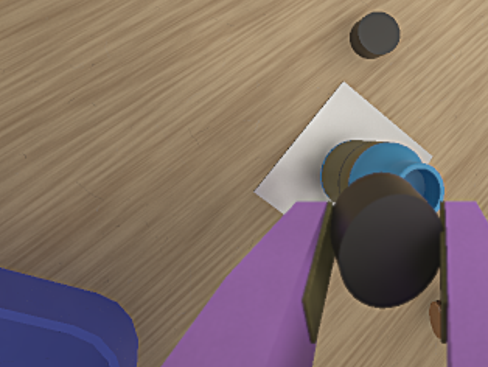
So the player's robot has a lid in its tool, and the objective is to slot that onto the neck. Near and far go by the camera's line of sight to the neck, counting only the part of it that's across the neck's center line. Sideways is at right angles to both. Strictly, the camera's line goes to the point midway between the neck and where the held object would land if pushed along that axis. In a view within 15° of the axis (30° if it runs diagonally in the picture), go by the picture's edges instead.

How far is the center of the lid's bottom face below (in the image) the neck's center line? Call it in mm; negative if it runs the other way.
12
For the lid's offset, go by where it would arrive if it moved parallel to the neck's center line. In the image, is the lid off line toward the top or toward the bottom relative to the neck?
Toward the bottom
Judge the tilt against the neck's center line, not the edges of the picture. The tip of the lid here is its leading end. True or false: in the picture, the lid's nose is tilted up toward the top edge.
True
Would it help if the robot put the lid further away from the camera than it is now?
Yes
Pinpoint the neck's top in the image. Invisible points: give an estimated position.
[420, 192]
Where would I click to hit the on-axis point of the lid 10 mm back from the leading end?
[385, 235]
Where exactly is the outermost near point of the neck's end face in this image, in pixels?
[396, 183]
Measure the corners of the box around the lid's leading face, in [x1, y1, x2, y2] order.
[328, 172, 420, 268]
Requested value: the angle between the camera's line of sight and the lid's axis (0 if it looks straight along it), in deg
25.3
